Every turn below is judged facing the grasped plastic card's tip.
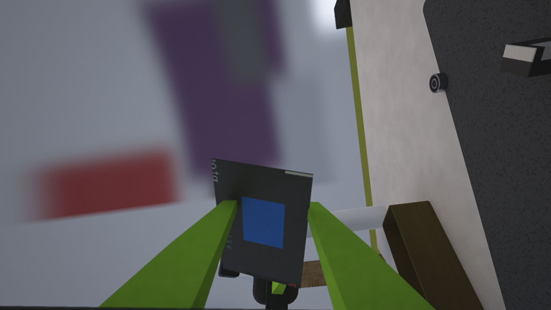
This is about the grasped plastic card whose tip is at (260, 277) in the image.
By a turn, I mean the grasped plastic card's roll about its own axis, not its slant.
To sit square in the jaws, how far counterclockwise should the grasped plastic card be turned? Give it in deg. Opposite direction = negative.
-15.2
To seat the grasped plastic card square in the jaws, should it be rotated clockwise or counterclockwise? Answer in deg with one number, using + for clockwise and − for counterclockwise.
15.2
